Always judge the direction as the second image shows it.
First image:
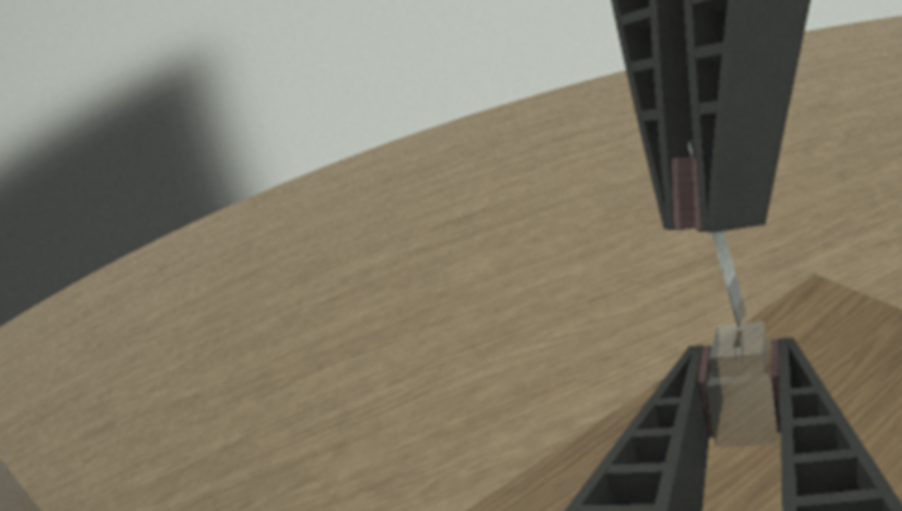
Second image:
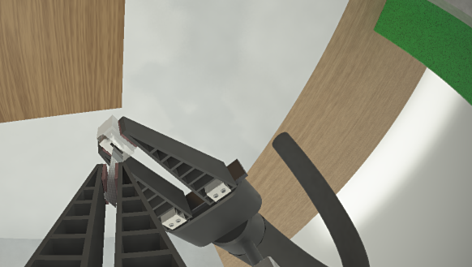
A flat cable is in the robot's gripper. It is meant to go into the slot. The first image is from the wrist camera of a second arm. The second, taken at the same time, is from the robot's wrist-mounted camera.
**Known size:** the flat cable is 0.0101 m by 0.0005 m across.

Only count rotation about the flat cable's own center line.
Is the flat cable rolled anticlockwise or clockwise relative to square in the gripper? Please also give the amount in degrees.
32 deg anticlockwise
